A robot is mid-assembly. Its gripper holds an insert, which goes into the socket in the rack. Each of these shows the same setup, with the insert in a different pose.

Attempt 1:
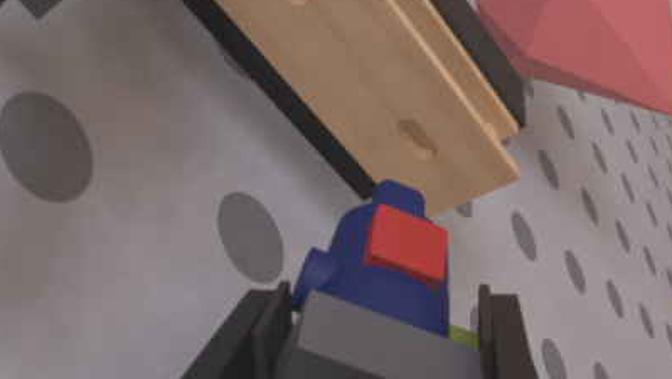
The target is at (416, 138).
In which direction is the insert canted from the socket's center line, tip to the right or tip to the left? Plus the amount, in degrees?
2.1° right
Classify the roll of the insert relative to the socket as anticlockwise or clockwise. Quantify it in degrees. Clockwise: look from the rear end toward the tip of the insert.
33.3° anticlockwise
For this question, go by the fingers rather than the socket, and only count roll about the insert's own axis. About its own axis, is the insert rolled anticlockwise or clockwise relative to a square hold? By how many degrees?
24.5° clockwise
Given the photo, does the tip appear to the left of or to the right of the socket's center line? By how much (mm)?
1.8 mm left
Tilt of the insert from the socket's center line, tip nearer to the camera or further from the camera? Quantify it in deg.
4.6° further
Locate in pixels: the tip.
(401, 191)
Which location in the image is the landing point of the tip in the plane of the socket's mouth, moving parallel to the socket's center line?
(404, 164)
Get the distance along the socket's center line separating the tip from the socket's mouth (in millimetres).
7.6

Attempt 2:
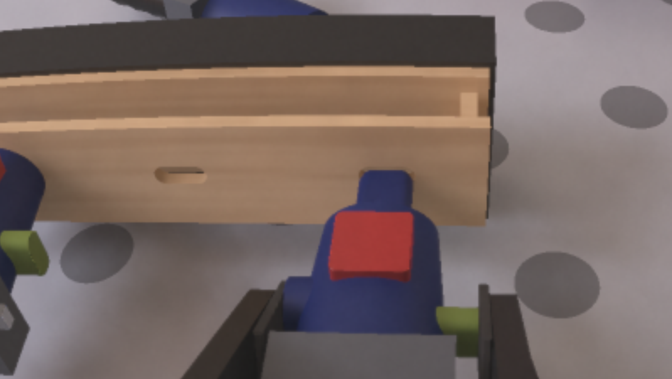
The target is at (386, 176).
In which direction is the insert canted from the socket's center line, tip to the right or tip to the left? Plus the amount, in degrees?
0.0°
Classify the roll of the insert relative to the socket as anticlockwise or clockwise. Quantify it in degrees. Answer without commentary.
0.0°
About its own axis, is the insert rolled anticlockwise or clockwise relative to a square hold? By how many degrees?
0.0°
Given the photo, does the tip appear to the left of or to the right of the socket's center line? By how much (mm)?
0.0 mm
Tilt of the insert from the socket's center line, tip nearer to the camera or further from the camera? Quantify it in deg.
0.0°
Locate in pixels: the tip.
(386, 176)
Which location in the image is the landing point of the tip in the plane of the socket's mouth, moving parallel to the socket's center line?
(386, 176)
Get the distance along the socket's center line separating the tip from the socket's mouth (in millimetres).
0.2

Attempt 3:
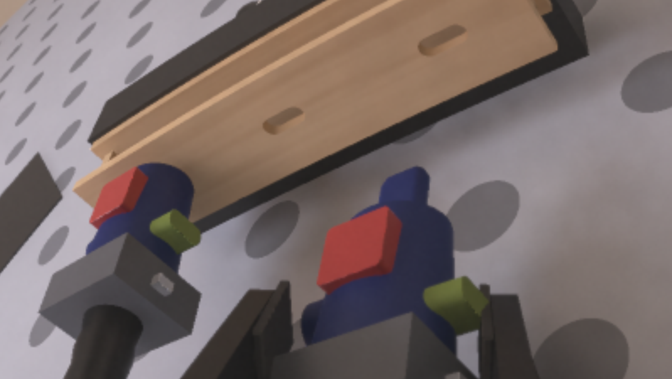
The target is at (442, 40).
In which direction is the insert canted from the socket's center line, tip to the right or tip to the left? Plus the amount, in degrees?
2.3° right
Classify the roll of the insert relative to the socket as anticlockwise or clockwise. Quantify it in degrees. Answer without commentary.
0.2° clockwise
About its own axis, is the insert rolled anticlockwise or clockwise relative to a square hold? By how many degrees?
31.1° anticlockwise
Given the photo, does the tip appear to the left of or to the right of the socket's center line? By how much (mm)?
4.8 mm left
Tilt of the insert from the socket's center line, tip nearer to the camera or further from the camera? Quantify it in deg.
0.3° further
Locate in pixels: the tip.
(406, 177)
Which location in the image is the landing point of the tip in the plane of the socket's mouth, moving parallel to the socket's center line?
(413, 93)
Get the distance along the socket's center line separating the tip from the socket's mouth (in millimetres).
23.8
